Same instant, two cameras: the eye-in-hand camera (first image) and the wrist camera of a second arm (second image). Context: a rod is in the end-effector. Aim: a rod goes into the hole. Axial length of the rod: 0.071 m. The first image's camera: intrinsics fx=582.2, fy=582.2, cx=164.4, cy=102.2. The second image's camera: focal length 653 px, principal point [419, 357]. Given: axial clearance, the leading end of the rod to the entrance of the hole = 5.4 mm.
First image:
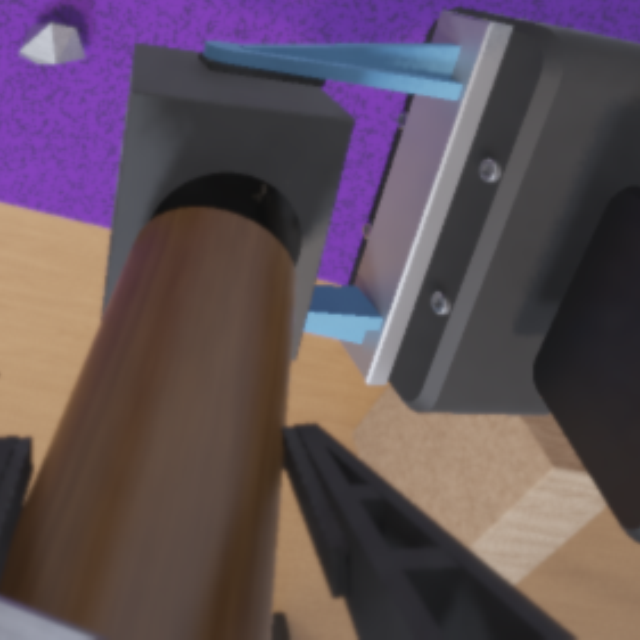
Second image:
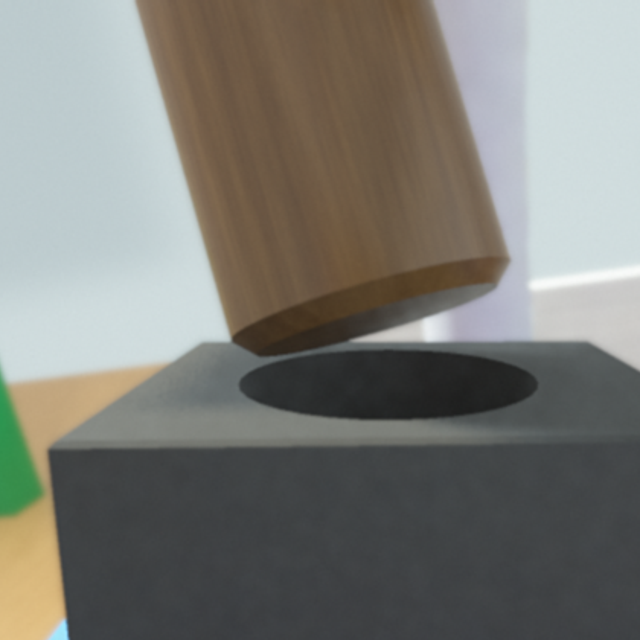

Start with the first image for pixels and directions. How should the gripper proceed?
Swing the rod's rear end 19 deg right and 10 deg closer to the camera, pivoting on its tip. Shift the rod 2.6 mm right. Then push it straight in.
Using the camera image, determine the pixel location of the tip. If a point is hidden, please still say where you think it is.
[213, 264]
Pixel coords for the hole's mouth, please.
[223, 245]
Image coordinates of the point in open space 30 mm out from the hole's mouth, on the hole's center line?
[250, 355]
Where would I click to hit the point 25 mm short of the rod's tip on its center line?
[183, 388]
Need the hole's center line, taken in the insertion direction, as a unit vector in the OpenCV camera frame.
[-0.03, -0.28, 0.96]
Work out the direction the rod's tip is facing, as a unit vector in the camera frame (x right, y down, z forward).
[0.25, -0.50, 0.83]
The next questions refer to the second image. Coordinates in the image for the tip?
[378, 322]
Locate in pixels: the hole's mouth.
[389, 377]
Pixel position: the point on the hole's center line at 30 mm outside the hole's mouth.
[390, 67]
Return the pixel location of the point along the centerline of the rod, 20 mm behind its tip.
[326, 141]
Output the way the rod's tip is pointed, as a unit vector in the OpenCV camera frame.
[0.28, 0.96, -0.03]
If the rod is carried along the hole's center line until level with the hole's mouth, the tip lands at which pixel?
[379, 372]
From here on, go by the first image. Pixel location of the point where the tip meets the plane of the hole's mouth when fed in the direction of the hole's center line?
[210, 249]
